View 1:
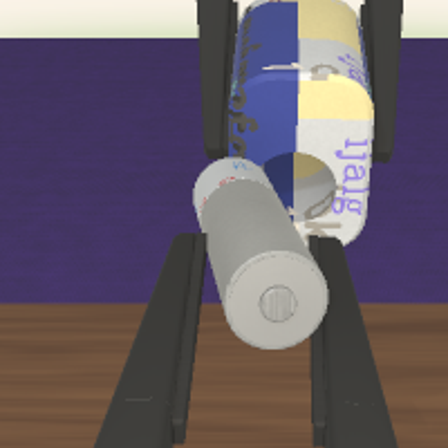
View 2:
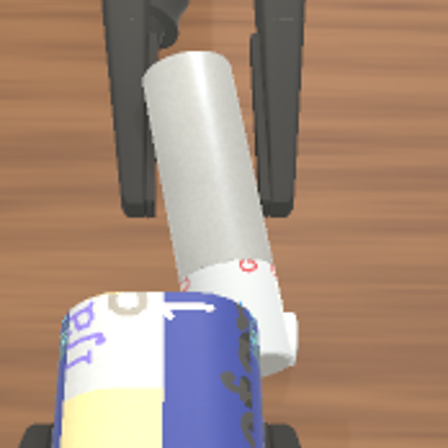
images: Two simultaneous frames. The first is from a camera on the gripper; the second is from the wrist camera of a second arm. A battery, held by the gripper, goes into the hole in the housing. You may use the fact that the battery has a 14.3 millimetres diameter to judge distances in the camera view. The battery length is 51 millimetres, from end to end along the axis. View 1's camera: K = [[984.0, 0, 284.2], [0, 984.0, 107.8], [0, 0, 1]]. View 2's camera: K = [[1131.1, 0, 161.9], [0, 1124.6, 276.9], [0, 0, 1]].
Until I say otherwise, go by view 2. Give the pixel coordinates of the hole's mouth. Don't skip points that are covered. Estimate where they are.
(166, 385)
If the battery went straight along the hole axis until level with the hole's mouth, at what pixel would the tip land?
(246, 385)
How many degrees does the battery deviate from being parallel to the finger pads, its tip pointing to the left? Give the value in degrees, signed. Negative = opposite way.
-10
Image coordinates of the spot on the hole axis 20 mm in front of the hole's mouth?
(167, 276)
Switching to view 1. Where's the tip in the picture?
(232, 194)
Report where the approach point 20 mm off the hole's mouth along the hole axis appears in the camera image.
(295, 254)
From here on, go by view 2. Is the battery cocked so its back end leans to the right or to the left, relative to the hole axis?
left
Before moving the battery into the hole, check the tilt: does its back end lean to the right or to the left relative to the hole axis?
left
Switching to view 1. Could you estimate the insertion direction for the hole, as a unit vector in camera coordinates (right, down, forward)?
[0.00, -0.49, 0.87]
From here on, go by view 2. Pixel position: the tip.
(245, 370)
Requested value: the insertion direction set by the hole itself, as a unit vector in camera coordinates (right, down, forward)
[-0.01, 0.79, -0.61]
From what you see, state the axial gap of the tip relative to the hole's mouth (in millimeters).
2.6 mm
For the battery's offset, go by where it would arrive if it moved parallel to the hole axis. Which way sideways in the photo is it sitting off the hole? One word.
right
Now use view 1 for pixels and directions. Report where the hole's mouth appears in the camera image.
(294, 188)
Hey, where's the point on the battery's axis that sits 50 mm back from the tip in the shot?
(277, 301)
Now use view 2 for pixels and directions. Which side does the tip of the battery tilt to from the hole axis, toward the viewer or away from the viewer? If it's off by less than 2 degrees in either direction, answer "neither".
away
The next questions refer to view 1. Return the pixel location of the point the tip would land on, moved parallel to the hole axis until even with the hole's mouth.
(232, 186)
